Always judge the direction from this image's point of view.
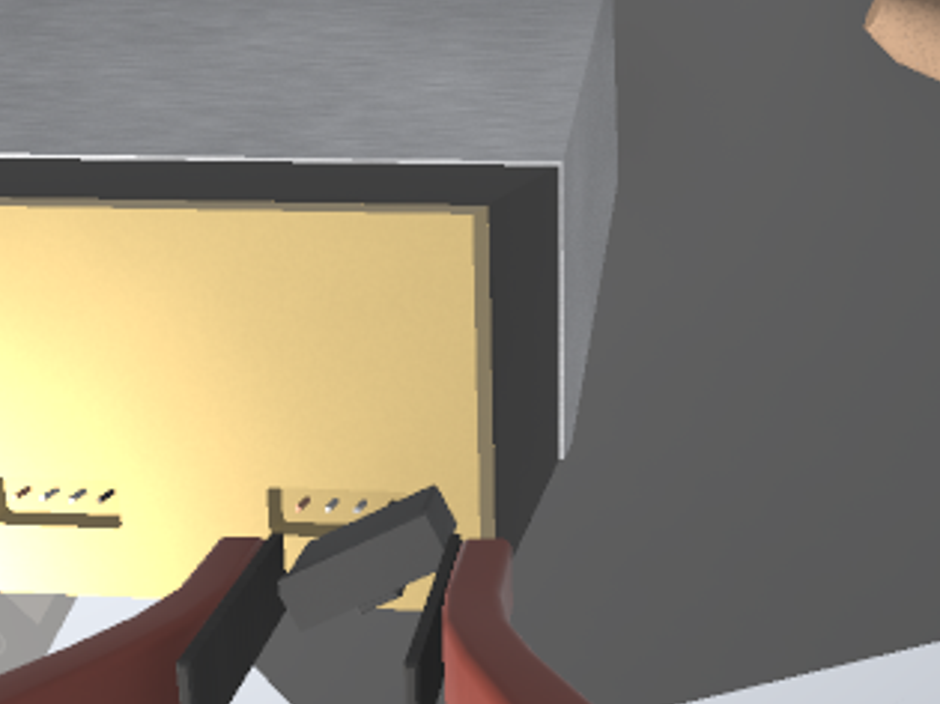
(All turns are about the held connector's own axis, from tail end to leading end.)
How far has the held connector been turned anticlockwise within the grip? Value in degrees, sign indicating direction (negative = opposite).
26
